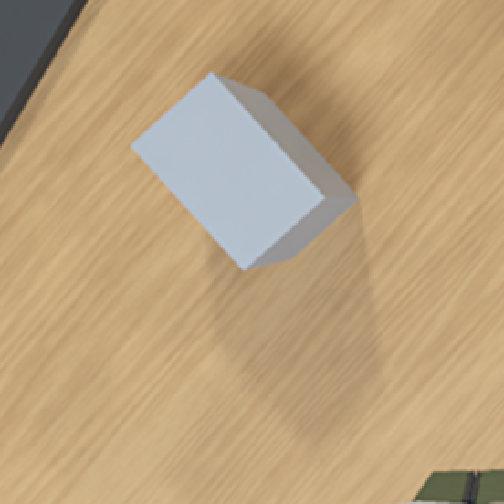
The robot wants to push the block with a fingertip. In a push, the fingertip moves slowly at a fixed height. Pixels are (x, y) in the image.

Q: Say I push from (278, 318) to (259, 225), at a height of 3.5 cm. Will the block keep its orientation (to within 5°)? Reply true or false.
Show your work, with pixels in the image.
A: In the image, it goes mostly up.
The center of mass is at (255, 174). Projected to the push's height, it's at (248, 173).
The push's line passes through the center of mass.
Pushing up, through the center of mass, slides it with almost no turn.
Answer: true
